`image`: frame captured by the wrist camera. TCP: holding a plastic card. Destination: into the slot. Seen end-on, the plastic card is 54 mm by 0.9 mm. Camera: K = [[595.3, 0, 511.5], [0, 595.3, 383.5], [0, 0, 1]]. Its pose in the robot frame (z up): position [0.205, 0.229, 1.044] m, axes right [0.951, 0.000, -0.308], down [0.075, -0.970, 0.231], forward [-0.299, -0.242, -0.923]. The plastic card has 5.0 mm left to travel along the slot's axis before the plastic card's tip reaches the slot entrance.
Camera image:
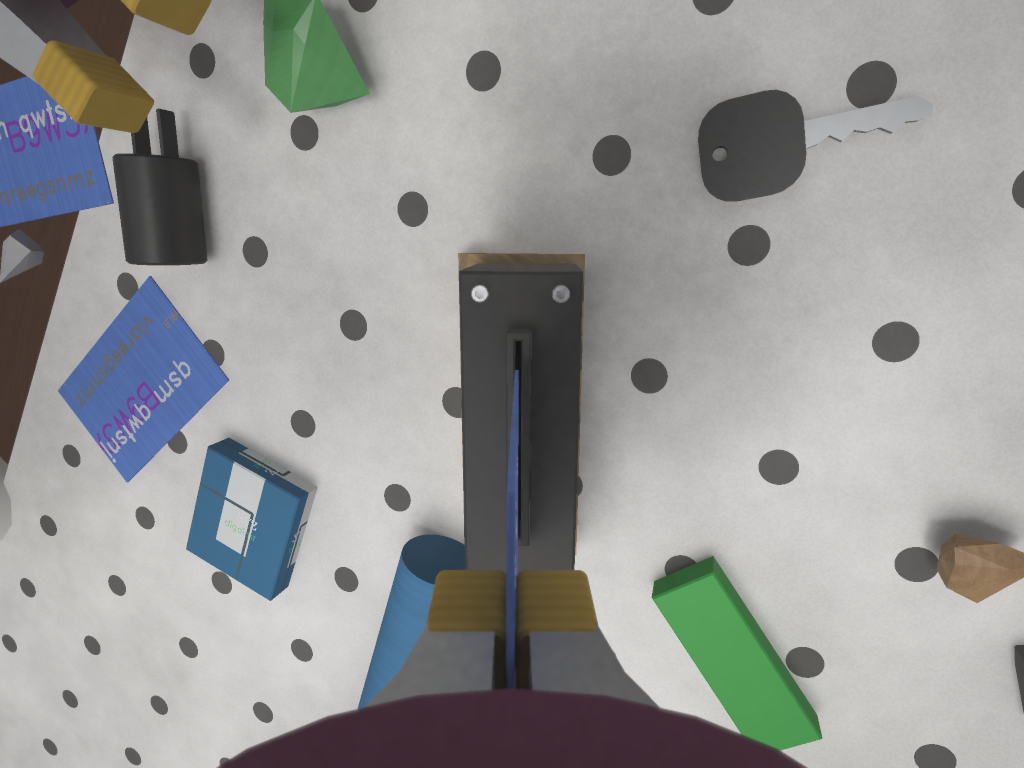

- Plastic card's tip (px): (516, 473)
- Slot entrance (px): (517, 444)
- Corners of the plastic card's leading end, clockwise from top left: (514, 375), (518, 375), (517, 566), (514, 566)
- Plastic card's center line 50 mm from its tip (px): (514, 566)
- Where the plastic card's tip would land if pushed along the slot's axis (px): (517, 466)
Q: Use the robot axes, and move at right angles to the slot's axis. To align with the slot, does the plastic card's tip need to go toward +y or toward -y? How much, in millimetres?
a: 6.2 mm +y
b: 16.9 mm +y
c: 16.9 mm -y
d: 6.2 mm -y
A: a
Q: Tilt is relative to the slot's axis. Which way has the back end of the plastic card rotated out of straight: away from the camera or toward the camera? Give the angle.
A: Toward the camera, 4.1°
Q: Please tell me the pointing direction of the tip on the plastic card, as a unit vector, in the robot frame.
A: [-0.29, -0.07, -0.95]
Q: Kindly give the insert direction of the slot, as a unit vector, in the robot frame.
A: [-0.25, 0.00, -0.97]
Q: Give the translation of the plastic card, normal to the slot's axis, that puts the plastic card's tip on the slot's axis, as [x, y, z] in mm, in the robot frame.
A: [0.2, 6.2, 0.0]
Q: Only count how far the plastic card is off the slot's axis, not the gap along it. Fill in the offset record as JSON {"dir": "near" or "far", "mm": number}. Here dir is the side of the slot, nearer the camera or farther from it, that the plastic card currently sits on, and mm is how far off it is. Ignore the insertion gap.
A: {"dir": "far", "mm": 6.2}
